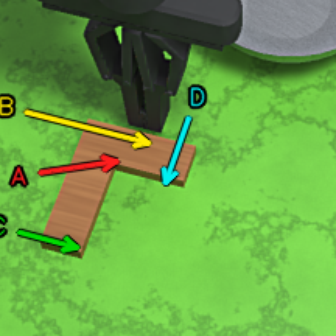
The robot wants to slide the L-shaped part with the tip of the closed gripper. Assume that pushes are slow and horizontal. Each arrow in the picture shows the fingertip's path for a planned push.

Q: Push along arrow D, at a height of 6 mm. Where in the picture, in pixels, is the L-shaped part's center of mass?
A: (108, 177)

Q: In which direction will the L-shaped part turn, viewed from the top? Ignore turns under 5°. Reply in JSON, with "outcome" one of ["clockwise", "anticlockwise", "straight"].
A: {"outcome": "clockwise"}
